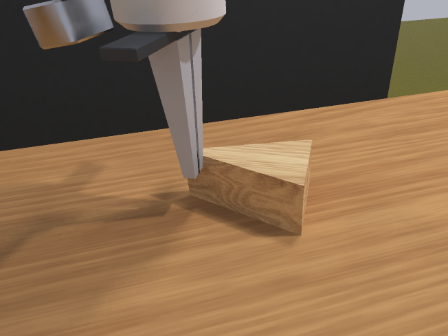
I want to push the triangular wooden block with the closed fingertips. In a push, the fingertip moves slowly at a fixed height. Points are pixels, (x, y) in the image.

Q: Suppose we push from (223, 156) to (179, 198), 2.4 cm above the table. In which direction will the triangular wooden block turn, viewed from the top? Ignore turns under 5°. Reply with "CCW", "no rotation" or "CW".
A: CCW
